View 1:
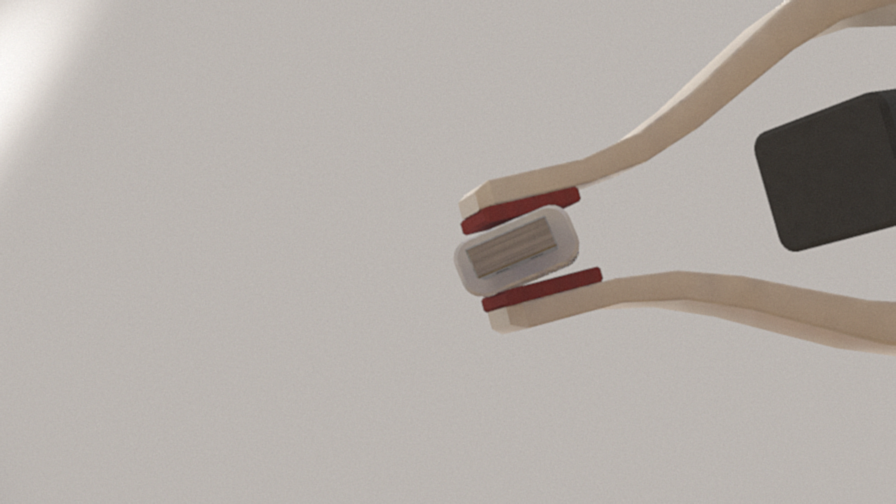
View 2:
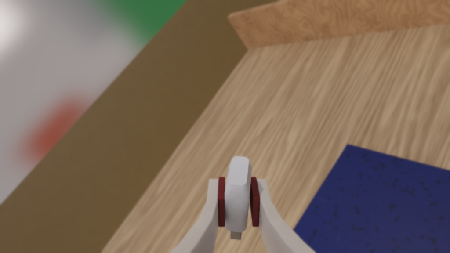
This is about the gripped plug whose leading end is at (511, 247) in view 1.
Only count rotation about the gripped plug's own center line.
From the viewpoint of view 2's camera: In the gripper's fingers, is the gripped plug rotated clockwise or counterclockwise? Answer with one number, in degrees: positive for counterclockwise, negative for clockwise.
-8

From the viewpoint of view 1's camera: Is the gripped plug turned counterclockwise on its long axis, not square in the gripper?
Yes

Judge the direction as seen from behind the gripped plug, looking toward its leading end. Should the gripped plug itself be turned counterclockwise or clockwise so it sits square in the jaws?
Counterclockwise

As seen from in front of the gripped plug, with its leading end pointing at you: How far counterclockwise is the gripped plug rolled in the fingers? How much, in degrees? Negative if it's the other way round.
+8
